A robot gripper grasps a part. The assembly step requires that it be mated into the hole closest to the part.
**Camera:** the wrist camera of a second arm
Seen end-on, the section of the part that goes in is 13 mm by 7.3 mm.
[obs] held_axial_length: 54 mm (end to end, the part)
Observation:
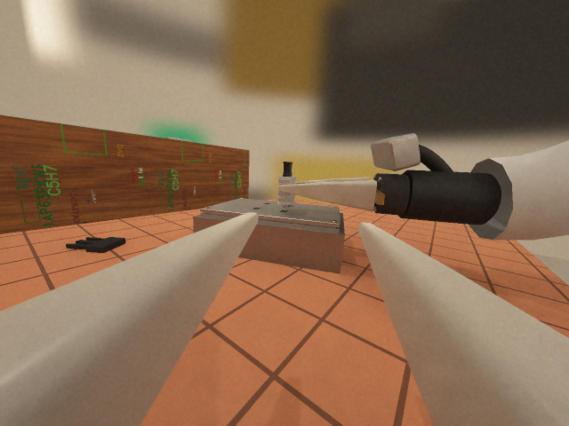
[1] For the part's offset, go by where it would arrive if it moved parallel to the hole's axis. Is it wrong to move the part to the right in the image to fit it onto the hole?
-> Yes
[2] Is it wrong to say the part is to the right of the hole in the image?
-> No
